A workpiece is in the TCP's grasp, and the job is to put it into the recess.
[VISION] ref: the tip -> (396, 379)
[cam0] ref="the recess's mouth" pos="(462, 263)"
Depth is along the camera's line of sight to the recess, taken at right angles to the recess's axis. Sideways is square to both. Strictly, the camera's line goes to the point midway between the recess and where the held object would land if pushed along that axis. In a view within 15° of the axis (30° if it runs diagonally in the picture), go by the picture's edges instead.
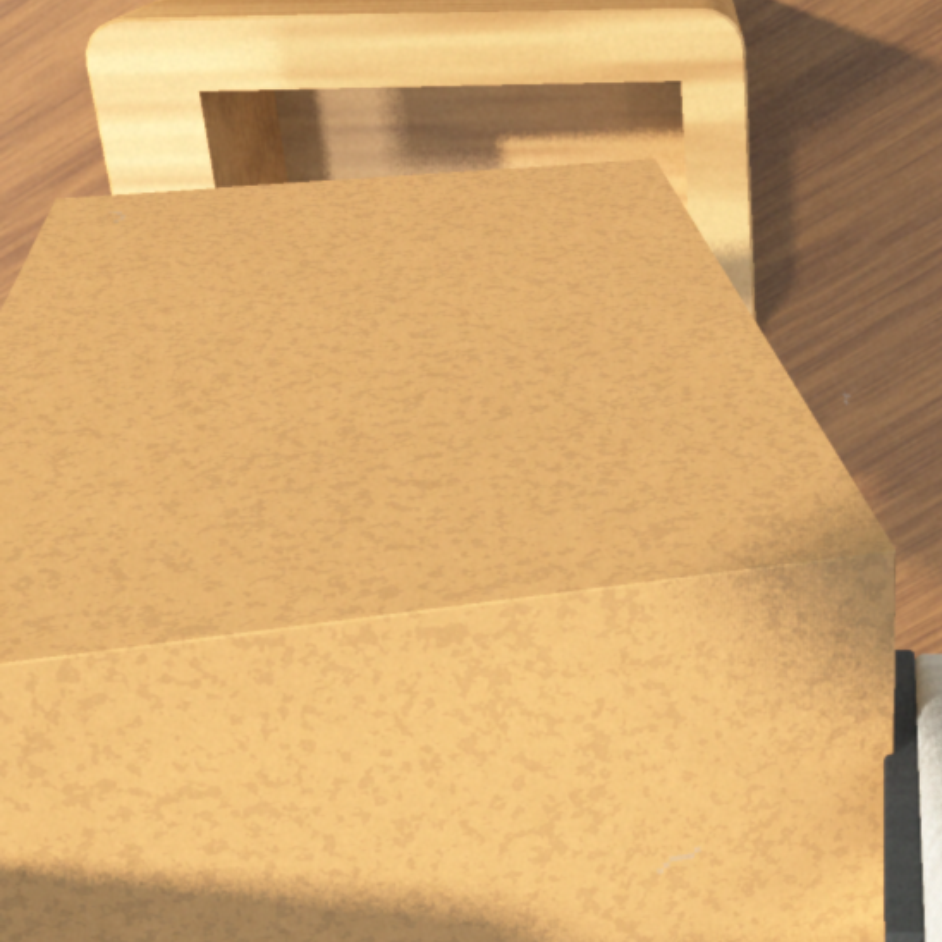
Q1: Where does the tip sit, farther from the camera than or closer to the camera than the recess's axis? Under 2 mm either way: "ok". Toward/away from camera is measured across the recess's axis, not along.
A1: ok
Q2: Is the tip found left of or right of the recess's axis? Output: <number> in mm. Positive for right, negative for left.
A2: -1.4
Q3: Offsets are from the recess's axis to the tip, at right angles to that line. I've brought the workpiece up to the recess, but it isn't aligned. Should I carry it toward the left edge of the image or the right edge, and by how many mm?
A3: The right edge, 1.4 mm
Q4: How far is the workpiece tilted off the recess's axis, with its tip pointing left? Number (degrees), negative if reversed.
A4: 10.0
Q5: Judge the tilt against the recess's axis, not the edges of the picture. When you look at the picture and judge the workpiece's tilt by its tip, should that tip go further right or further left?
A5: The tip should go further right.
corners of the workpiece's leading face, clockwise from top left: (56, 198), (654, 158), (676, 529), (147, 592)
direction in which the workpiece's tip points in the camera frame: [-0.27, -0.46, 0.84]
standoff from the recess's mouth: 48.2 mm
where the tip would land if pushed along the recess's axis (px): (453, 254)
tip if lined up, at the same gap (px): (407, 391)
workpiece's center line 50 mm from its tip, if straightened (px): (291, 606)
